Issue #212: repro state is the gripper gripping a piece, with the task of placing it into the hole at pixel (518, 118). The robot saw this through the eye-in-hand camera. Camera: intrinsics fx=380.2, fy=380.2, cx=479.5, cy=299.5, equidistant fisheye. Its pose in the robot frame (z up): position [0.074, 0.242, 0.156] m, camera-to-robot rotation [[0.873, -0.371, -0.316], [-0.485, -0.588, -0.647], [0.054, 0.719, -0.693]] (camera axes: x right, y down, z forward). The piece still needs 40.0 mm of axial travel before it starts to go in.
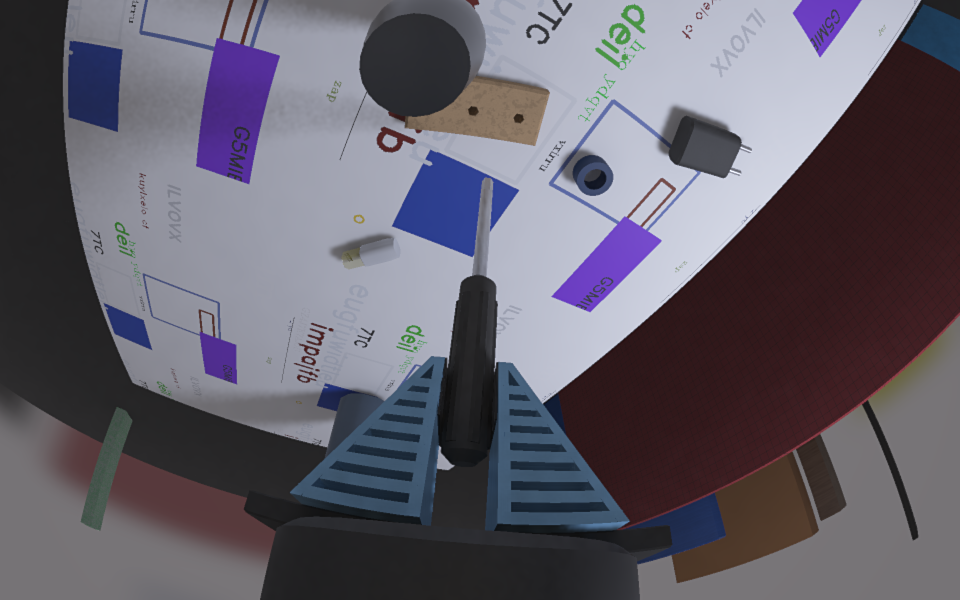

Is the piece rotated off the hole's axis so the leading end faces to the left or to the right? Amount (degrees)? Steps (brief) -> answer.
Leading end at (487, 181)
50 mm back along its center line: (481, 255)
If it were straight, that would be at (497, 244)
The difference has a component of 18.9 px to the left
At about 2.61 px/mm, that's 18.9 / 2.61 = 7.2 mm
Its back end leans asin(7.2 / 50) = 8° that way, so its leading end points to the right
Answer: 8° right
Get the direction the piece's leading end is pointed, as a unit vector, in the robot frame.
[0.16, 0.04, -0.99]
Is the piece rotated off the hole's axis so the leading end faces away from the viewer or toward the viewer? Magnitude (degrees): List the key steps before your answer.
Leading end at (487, 181)
50 mm back along its center line: (481, 255)
If it were straight, that would be at (497, 244)
The difference has a component of 7.6 px away from the viewer
At about 2.07 px/mm, that's 7.6 / 2.07 = 3.7 mm
Its back end leans asin(3.7 / 50) = 4° that way, so its leading end points toward the viewer
Answer: 4° toward
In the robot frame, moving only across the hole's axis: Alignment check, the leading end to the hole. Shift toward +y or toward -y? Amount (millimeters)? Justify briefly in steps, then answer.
Move to the right ≈ 24.0 mm, along [0.97, -0.23, 0.00]
Move away from the viewer ≈ -12.6 mm, along [-0.23, -0.97, 0.00]
y: 24.0 × -0.23 + -12.6 × -0.97 = 6.7 mm
Answer: 6.7 mm +y
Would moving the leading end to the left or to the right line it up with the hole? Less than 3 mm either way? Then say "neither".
Right
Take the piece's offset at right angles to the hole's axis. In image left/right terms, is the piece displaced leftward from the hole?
Yes
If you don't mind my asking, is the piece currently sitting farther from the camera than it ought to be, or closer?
farther
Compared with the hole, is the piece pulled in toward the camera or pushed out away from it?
Pushed out
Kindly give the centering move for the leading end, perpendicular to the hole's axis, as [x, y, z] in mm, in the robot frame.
[26.2, 6.8, 0.0]
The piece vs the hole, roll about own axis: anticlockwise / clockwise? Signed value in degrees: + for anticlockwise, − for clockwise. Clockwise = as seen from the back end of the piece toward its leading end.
7
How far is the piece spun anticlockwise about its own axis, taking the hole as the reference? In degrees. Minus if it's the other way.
7
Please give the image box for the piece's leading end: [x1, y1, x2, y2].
[482, 177, 493, 185]
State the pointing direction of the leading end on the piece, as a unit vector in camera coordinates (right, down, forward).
[0.06, -0.79, 0.61]
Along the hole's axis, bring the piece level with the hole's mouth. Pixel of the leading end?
(482, 149)
